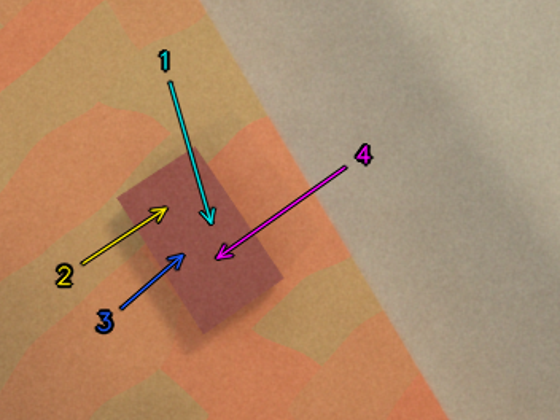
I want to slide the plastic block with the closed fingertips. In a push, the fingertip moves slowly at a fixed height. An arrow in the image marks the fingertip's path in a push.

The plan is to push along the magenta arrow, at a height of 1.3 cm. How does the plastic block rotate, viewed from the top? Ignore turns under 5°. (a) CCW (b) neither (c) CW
c
